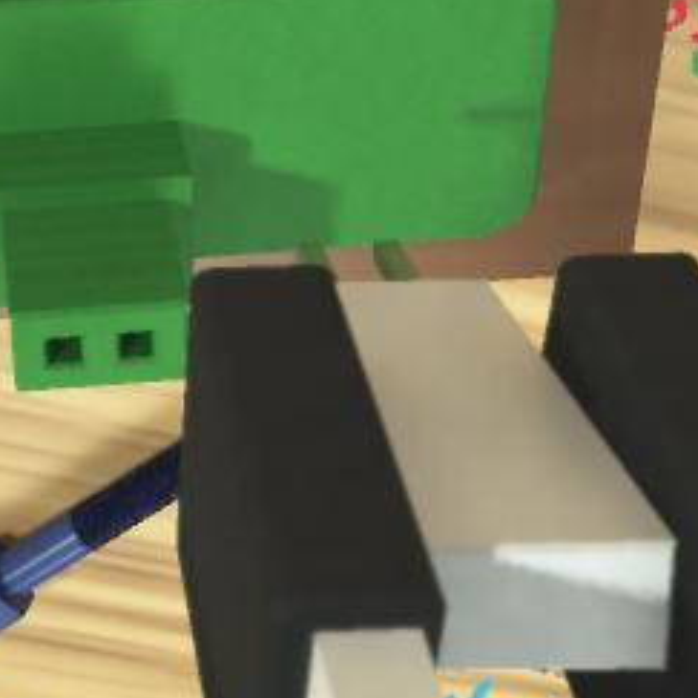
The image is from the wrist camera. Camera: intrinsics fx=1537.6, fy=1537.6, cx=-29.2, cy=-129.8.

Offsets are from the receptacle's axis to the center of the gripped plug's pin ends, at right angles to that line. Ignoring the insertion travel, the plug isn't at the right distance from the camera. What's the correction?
Move it farther from the camera.

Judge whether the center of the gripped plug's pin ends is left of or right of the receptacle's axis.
Right

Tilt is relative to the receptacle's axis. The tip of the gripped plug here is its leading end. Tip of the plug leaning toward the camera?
No

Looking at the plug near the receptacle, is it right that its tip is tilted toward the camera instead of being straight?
No

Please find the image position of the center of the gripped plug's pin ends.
(346, 250)

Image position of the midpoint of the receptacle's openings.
(101, 350)

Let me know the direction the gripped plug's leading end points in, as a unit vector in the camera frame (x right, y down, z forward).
[0.00, -0.19, 0.98]

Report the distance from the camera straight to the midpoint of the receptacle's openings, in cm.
11.4 cm

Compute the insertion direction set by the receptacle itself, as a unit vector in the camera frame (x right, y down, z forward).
[-0.03, -0.44, 0.90]

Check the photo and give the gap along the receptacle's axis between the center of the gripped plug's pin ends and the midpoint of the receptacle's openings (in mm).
3.3 mm

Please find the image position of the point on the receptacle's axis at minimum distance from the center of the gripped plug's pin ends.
(106, 385)

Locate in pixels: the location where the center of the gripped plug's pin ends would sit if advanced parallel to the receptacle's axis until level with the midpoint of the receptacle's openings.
(334, 218)
